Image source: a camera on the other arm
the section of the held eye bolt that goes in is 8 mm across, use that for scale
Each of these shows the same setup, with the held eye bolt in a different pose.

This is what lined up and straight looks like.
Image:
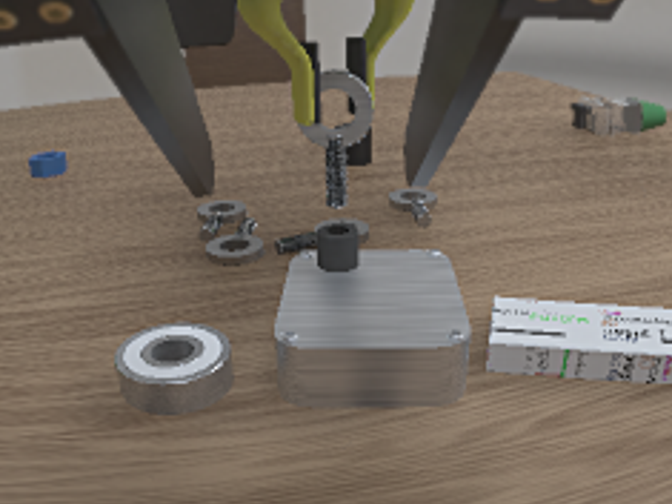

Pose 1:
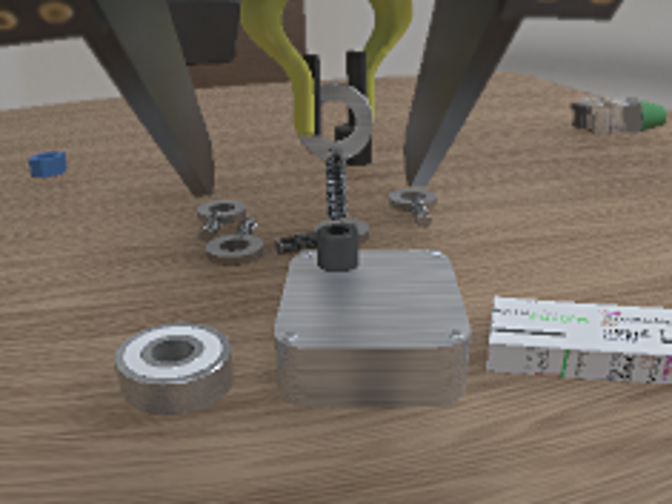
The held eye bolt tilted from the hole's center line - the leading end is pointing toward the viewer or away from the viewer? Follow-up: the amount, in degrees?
3 degrees toward
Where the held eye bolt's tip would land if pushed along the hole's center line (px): [337, 230]
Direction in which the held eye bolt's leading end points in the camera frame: [0.04, 0.96, 0.29]

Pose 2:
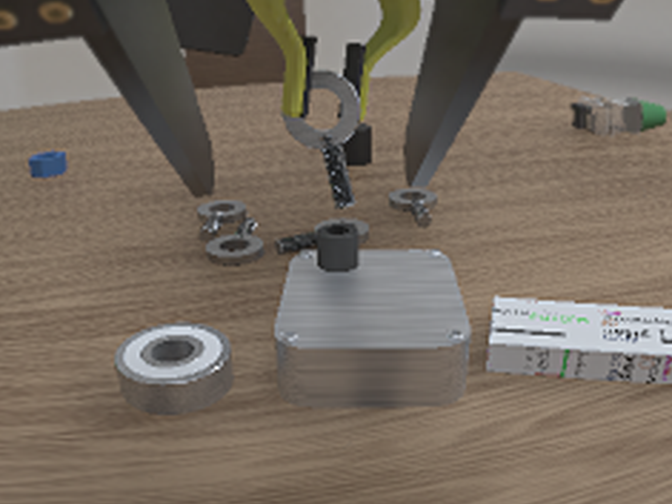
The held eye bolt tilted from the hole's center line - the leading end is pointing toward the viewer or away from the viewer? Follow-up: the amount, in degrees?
6 degrees toward
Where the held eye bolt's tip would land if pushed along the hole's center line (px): [346, 234]
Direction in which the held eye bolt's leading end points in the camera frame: [0.25, 0.94, 0.21]

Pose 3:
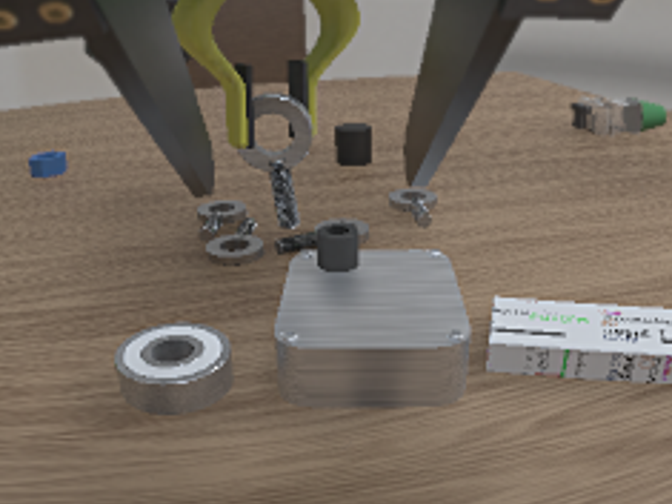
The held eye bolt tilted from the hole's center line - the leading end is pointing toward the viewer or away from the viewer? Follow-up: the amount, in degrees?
5 degrees away
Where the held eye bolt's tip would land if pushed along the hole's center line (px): [289, 234]
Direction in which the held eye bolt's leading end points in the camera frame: [0.15, 0.90, 0.41]

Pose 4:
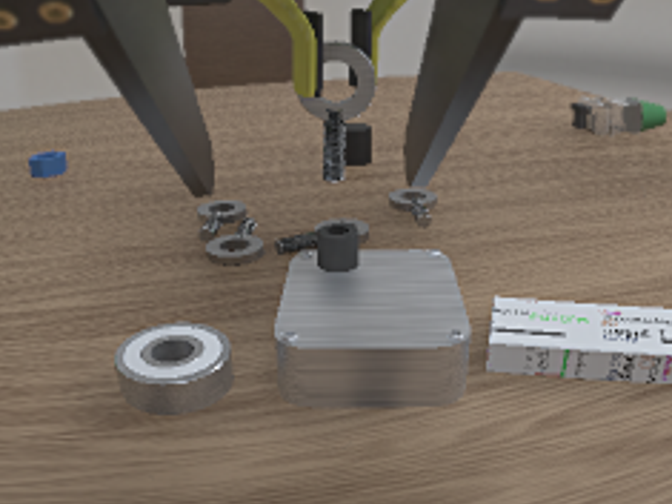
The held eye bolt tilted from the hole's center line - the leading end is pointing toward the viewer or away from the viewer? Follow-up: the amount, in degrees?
4 degrees away
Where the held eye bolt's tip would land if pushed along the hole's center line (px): [334, 231]
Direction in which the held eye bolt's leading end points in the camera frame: [-0.01, 0.91, 0.40]

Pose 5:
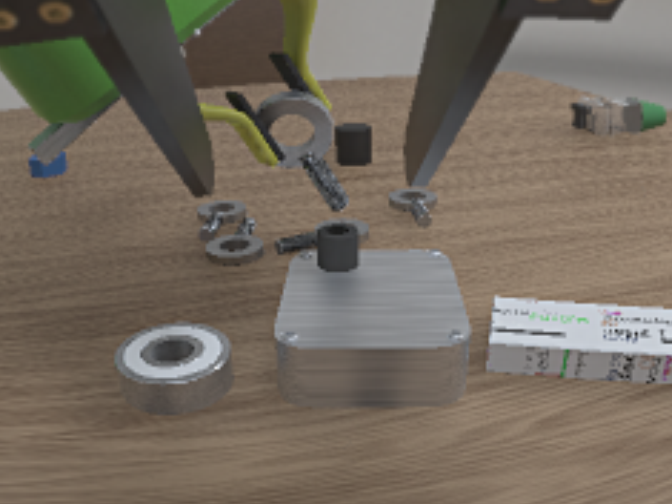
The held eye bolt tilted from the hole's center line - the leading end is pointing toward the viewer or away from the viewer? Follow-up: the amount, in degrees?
20 degrees away
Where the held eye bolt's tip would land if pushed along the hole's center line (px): [340, 231]
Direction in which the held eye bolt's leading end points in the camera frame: [0.49, 0.69, 0.54]

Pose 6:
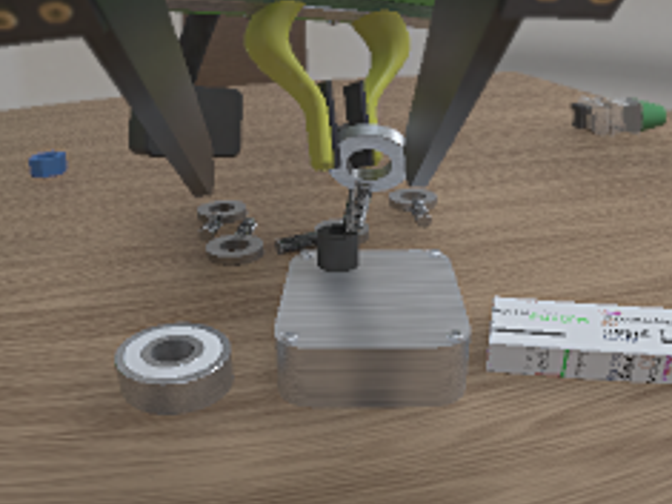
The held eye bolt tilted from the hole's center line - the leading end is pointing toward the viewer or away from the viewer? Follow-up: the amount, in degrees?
33 degrees away
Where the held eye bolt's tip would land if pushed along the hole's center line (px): [352, 231]
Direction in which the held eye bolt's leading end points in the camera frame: [-0.09, 0.60, 0.80]
